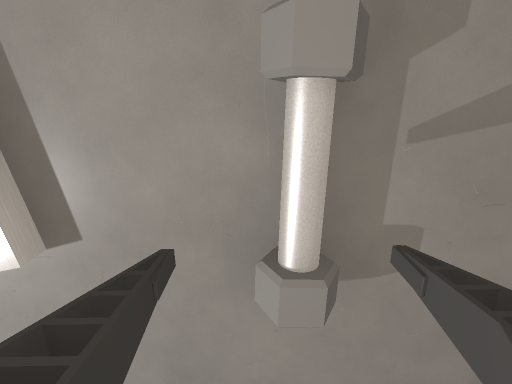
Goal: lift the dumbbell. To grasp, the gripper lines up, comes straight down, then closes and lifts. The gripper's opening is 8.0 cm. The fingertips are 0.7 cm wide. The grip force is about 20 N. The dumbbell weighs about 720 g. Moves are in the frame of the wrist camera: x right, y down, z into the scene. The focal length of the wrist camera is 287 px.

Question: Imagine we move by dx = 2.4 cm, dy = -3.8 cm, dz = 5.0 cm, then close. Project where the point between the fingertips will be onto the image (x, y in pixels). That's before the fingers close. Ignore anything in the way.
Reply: (318, 166)

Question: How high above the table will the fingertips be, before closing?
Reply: 1.8 cm

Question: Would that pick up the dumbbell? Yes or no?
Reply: Yes

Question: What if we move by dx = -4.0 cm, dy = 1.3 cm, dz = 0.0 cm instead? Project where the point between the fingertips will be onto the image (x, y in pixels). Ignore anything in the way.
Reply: (174, 291)

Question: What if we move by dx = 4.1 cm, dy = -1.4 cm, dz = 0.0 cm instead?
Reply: (393, 218)
